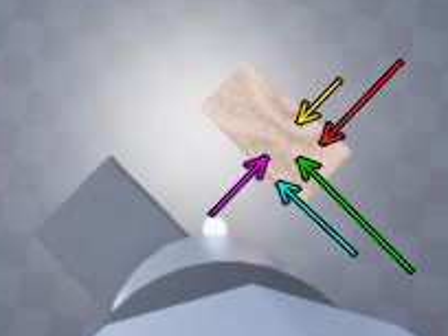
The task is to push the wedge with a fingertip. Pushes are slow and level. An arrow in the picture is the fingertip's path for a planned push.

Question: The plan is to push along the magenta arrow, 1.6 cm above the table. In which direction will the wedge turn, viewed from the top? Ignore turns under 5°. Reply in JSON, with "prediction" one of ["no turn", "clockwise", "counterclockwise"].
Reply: {"prediction": "no turn"}
